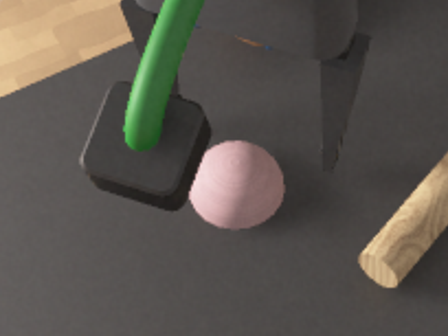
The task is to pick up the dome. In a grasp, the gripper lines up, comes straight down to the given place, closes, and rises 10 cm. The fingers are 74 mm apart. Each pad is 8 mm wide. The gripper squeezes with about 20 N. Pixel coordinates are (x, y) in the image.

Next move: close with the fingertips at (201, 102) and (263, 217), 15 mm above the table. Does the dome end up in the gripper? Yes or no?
No
